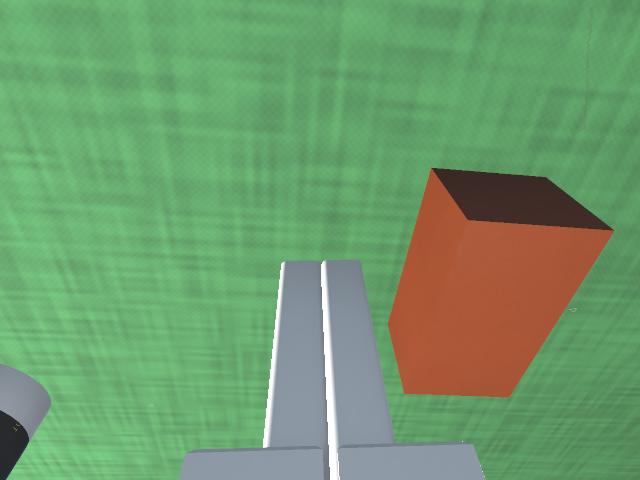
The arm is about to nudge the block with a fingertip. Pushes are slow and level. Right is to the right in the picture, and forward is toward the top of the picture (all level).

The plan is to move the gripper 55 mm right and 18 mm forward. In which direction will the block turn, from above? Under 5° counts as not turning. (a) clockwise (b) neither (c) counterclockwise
a
